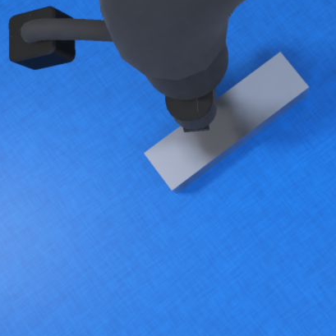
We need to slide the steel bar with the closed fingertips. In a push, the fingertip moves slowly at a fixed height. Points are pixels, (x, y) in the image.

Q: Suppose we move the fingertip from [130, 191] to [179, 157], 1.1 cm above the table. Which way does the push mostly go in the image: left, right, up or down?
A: right

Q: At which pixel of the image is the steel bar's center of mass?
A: [228, 123]

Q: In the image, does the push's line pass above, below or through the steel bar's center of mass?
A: Through it

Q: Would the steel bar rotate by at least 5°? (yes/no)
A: no
